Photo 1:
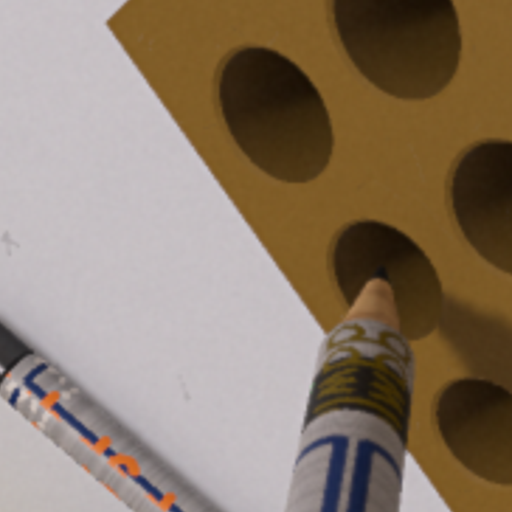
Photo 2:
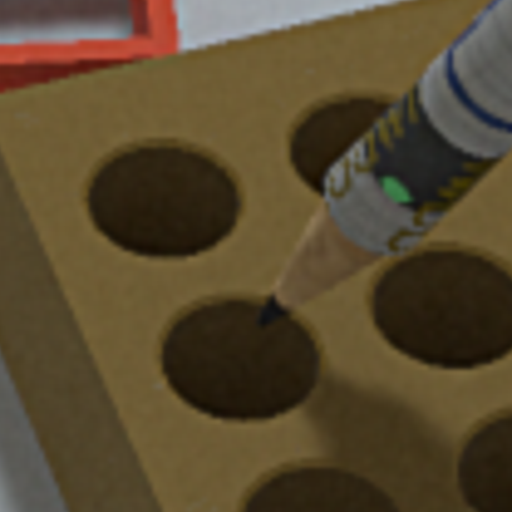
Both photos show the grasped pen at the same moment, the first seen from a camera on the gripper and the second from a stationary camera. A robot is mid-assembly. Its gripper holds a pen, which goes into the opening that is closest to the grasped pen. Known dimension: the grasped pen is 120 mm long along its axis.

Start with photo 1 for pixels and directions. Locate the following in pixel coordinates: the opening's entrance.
(385, 285)
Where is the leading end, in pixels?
(381, 269)
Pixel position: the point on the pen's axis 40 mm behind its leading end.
(351, 456)
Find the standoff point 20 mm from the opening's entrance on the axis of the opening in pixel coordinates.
(291, 367)
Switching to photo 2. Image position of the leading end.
(260, 323)
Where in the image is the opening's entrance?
(240, 356)
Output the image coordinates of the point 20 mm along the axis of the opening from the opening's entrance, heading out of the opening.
(245, 220)
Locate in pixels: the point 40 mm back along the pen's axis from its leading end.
(470, 108)
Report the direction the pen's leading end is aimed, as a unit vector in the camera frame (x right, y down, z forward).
[-0.40, 0.63, 0.66]
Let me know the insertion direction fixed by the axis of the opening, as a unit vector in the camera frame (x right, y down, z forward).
[0.06, 0.78, 0.62]
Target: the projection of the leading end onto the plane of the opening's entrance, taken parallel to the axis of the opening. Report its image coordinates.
(259, 335)
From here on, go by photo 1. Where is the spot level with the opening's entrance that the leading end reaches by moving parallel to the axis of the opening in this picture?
(389, 262)
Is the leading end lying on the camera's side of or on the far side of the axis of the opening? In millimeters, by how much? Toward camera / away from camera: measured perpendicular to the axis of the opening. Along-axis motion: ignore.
camera's side, 3.1 mm
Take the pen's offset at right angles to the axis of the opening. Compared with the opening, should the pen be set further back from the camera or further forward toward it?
Further back
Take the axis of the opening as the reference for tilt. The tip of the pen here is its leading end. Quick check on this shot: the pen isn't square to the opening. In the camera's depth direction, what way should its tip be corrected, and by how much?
Toward the camera, 23°
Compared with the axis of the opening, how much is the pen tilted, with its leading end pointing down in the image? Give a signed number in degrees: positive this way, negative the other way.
-17
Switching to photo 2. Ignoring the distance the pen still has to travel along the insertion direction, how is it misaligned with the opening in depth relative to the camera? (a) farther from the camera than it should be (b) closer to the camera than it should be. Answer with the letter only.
a
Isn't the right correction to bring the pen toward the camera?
Yes
